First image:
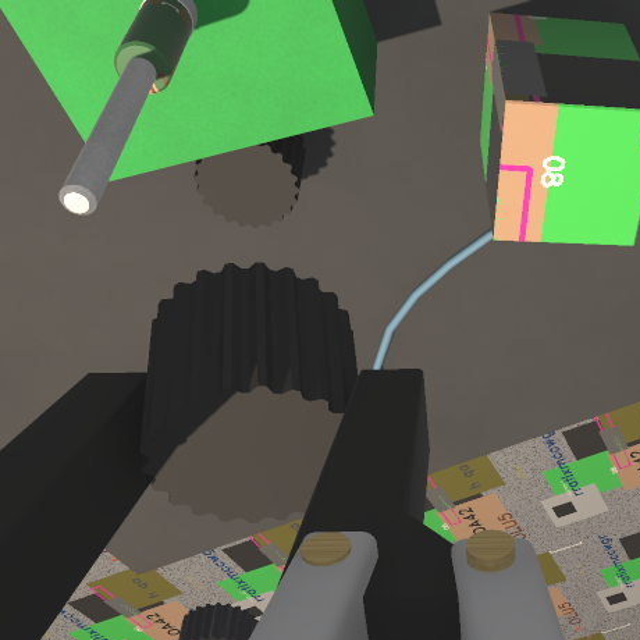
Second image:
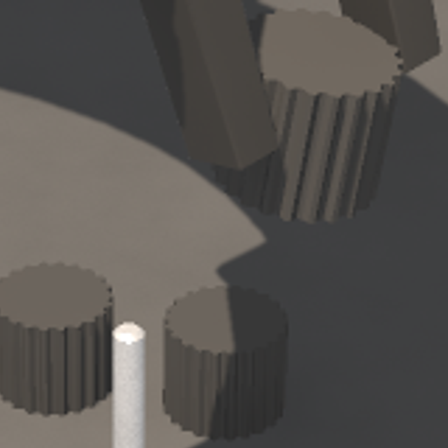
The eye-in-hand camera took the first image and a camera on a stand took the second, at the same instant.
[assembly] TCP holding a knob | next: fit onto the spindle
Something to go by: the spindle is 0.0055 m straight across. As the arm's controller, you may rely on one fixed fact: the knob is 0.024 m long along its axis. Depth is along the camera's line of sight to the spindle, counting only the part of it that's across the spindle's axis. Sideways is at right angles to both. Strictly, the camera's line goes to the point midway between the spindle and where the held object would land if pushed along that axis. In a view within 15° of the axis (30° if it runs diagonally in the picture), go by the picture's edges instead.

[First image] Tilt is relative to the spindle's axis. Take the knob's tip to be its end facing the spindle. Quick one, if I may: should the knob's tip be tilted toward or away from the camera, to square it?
Away
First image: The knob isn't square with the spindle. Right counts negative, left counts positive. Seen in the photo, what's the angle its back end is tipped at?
-8°
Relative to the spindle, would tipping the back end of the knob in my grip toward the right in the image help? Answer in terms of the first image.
No
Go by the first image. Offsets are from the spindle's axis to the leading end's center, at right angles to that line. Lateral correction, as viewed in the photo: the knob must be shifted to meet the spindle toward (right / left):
Left
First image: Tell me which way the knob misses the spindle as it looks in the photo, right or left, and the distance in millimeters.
Right, 29.5 millimeters
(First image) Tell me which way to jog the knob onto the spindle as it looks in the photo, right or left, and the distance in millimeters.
Left, 29.5 millimeters
